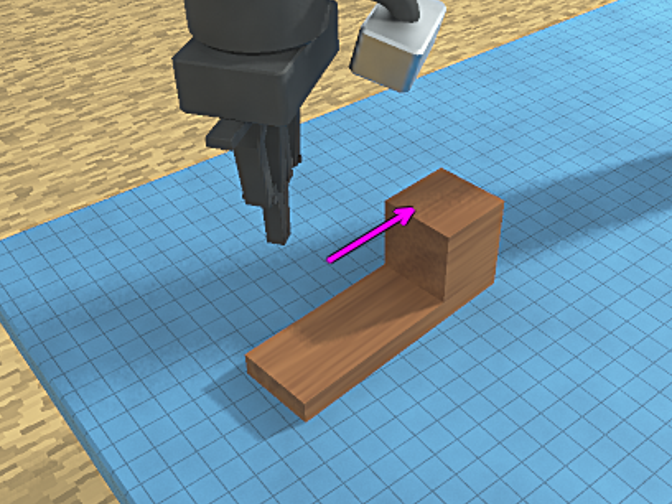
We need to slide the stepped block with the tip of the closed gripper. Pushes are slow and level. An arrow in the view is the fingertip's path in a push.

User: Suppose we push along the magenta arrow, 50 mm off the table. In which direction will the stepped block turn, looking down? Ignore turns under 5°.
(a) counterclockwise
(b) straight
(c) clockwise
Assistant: c
